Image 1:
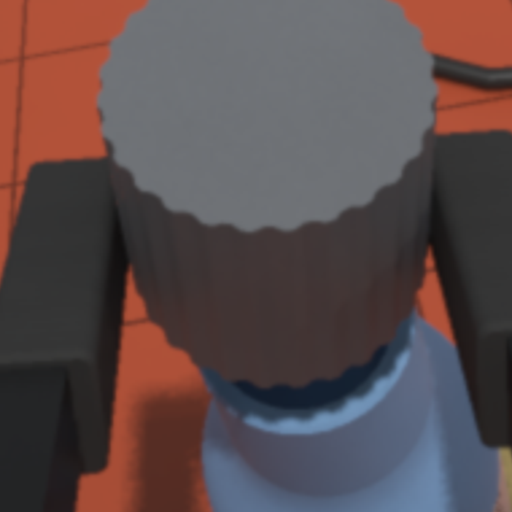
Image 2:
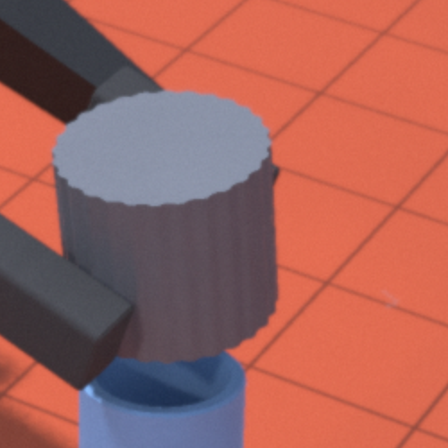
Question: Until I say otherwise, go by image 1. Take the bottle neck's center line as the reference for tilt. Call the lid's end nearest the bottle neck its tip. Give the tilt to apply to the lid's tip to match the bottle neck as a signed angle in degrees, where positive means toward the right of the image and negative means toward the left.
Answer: +8°

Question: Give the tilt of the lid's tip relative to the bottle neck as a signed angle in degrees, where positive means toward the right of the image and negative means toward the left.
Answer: -8°

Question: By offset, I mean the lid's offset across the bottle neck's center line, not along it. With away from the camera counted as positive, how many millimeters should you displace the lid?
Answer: -1.5 mm

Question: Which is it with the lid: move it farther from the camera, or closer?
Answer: Move it closer to the camera, 1.5 mm.

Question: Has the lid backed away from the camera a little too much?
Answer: Yes
